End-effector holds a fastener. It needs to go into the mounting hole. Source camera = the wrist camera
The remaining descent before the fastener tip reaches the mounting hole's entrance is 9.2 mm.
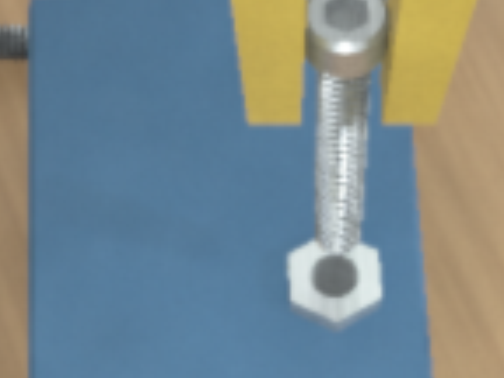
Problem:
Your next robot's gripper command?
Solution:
It's lined up and straight, so slide it straight in.
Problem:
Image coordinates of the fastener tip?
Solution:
x=337, y=236
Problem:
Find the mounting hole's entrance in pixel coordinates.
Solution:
x=334, y=275
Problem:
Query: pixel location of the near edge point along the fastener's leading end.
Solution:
x=335, y=256
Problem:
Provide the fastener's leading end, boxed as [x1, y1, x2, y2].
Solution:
[315, 217, 359, 256]
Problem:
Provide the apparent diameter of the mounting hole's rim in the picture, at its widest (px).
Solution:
50 px
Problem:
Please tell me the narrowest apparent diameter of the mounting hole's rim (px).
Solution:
43 px
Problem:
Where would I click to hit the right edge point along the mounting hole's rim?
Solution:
x=359, y=277
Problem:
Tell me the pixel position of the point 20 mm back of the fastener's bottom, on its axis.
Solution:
x=341, y=138
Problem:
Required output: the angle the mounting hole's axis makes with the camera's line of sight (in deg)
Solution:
31°
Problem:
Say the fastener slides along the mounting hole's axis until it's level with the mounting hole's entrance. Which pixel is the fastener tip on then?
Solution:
x=334, y=274
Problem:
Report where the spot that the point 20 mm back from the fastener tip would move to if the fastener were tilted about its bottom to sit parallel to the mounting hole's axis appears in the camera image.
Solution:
x=345, y=142
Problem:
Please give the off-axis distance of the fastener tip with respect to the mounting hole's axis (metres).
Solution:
0.000 m
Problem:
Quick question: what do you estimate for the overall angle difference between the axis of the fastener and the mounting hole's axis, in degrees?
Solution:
2°
